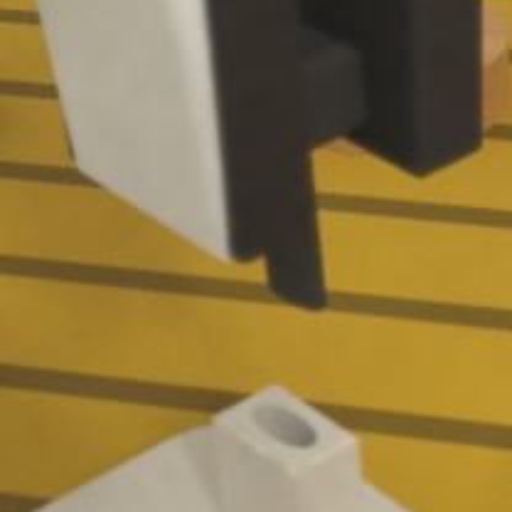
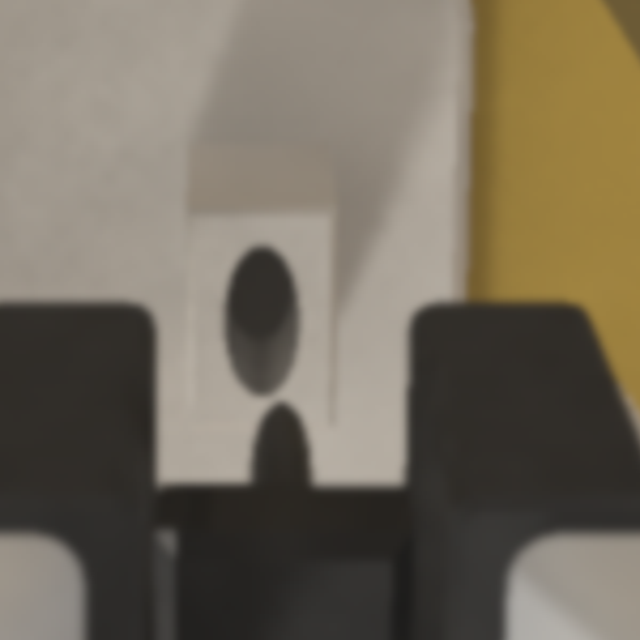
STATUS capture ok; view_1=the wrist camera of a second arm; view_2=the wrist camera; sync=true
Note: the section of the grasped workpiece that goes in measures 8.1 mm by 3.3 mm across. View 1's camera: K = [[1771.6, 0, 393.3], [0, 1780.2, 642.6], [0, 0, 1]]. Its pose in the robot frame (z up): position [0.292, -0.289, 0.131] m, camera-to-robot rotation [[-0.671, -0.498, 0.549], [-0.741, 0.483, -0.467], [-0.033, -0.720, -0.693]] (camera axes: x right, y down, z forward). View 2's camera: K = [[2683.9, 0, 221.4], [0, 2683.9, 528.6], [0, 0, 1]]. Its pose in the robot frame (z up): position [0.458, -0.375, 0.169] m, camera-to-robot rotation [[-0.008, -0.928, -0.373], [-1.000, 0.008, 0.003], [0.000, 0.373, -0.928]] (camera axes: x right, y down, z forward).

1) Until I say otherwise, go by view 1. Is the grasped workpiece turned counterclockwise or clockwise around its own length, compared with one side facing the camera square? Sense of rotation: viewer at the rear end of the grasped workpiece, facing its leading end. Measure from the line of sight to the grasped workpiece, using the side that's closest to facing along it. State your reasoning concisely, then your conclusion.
Across its leading end, its midline runs from (287, 301) to (307, 291)
Square to the camera, that would run from (284, 298) to (309, 295)
So it's rolled about 36° counterclockwise
Answer: Counterclockwise
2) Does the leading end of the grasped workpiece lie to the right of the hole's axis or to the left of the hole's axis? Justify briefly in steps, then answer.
Leading end at (297, 296), hole at (284, 425)
Gap along the axis ≈ 16.6 mm
Pushed straight in, it lands at (308, 435)
Its miss has a component of 23.6 px right
Scale that way ≈ 9.7 px/mm
Offset = 23.6 / 9.7 = 2.4 mm
Answer: Right
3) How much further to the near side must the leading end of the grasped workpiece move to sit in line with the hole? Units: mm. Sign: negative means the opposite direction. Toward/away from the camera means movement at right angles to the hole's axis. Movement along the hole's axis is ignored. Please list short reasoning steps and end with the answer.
View 1: leading end at (297, 296), hole at (284, 425)
View 2: leading end at (281, 472), hole at (262, 322)
Let g be the gap along the axis, d the offset away from view 1's camera, and s the offset to the right in view 1
s ≈ 2.4 mm
In view 1 it looks 12.1 mm out along the axis: 0.8 g + 0.6 d = 12.1
In view 2 it looks 7.9 mm out along the axis: 0.3 g - 0.74 d + 0.6 s = 7.9
Solving: g = 16.6 mm, d = -2.0 mm
Answer: -2.0
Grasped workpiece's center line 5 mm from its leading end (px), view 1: (292, 251)
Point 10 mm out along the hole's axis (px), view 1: (276, 344)
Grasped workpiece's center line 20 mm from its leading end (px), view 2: (282, 615)
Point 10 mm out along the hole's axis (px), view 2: (264, 377)
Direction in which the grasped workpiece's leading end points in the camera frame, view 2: [0.02, -0.35, 0.94]
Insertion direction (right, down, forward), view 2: [0.00, -0.37, 0.93]
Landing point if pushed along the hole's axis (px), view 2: (275, 371)
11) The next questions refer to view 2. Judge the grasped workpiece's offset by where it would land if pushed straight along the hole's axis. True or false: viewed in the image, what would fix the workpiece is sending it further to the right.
False
